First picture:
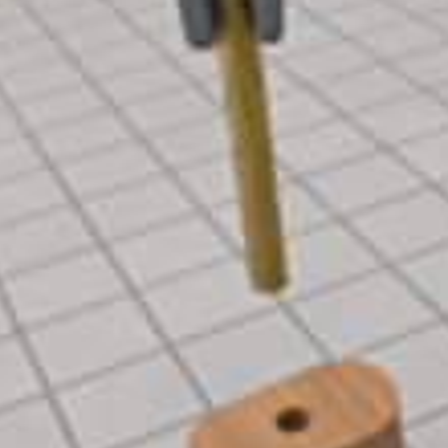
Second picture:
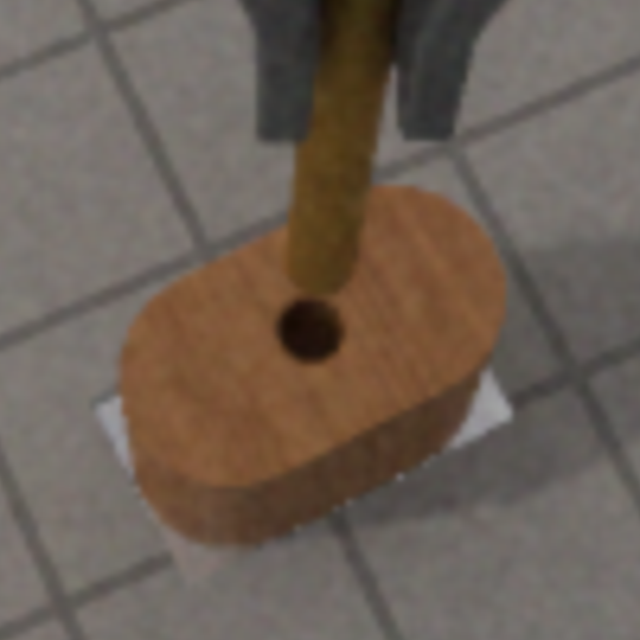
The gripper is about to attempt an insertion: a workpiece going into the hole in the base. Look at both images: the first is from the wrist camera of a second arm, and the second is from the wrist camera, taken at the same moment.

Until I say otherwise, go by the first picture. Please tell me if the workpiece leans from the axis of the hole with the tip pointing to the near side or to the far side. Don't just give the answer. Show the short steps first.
If it were straight, the workpiece would be seen about 53° from end-on
It's seen about 56° from end-on
Its back end leans 56 - 53 = 3° to the far side, so its tip points to the near side
Final answer: near side
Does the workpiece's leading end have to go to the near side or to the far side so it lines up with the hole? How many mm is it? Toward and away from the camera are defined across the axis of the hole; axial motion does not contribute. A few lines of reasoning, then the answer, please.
The first picture: tip at (269, 283), hole at (294, 418)
The second picture: tip at (320, 262), hole at (311, 329)
Let g be the gap along the axis, d the offset away from the first picture's camera, and s the offset to the right in the first picture
s ≈ -0.5 mm
In the first picture it looks 19.3 mm out along the axis: 0.72 g + 0.69 d = 19.3
In the second picture it looks 5.1 mm out along the axis: 0.26 g + 0.94 d + 0.21 s = 5.1
Solving: g = 29.3 mm, d = -2.6 mm
Final answer: far side, 2.6 mm
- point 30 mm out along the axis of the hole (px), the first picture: (270, 267)
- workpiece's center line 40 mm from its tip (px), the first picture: (235, 15)
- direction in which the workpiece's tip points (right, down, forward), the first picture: [0.04, 0.82, 0.57]
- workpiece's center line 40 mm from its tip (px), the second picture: (350, 45)
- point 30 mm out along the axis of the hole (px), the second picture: (322, 226)
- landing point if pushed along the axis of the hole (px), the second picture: (309, 358)
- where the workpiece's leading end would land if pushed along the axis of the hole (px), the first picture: (292, 430)
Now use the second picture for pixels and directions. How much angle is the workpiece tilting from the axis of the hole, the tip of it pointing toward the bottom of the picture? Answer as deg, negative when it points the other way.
3
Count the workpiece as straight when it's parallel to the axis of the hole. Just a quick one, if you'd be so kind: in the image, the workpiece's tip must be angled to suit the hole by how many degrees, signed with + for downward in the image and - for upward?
-3°
